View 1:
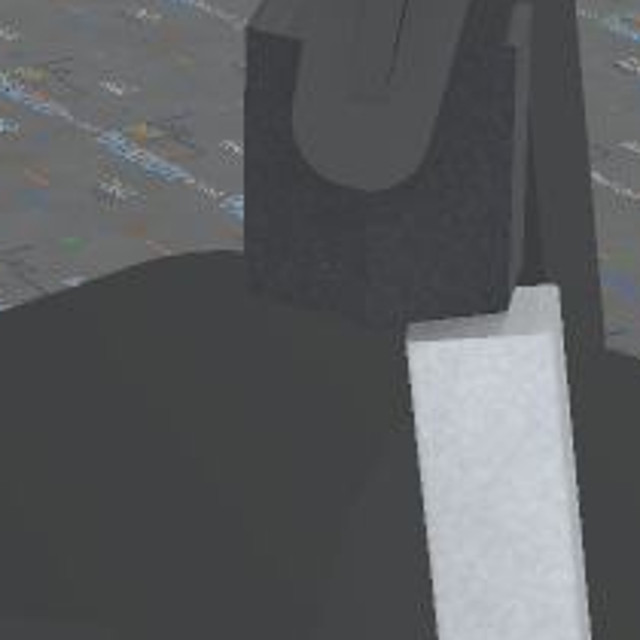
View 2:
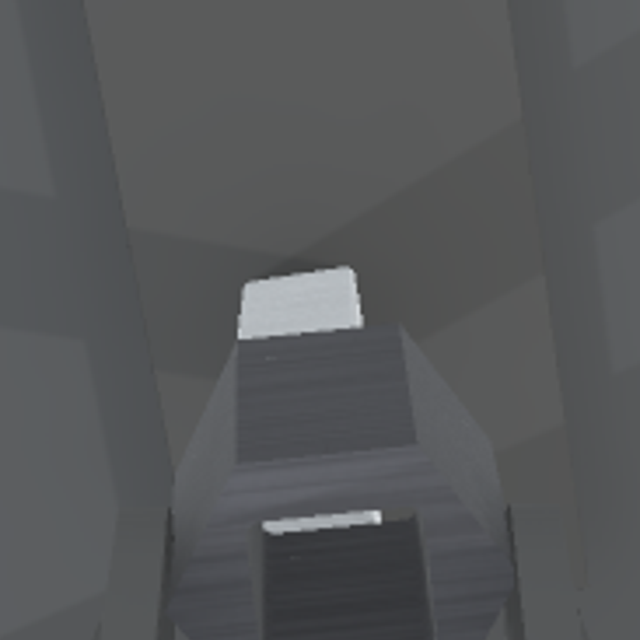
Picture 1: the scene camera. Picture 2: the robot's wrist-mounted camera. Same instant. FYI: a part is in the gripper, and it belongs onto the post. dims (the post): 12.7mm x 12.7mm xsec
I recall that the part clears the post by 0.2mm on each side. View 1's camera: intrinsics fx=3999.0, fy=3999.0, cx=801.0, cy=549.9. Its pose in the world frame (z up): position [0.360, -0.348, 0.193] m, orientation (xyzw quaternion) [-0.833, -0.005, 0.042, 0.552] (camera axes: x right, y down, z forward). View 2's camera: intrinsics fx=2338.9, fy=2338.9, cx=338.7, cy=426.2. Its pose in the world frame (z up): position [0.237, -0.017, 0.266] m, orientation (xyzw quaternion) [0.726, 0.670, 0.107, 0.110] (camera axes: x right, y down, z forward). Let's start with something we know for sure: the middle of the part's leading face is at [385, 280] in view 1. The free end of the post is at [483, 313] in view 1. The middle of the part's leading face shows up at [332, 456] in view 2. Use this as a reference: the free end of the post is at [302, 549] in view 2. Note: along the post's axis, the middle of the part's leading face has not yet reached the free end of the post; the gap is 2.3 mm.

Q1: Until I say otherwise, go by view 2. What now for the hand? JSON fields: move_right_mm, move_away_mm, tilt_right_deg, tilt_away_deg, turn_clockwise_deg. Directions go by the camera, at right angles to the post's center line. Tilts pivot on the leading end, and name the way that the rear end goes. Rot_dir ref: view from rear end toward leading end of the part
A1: {"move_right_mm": -2.5, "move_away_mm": 9.1, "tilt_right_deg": -1, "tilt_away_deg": -7, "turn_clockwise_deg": -3}

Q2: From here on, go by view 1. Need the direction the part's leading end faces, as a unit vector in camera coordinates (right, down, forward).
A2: [-0.06, 0.92, 0.38]

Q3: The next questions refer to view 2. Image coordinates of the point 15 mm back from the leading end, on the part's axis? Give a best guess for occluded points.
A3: [338, 539]

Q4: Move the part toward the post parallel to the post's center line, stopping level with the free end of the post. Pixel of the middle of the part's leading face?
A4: [332, 447]

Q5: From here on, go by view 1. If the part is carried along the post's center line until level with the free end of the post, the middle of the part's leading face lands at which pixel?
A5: [387, 305]

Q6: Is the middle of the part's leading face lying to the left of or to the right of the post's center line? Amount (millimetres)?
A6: 8.1 mm left

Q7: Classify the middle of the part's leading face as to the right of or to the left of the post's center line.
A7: left
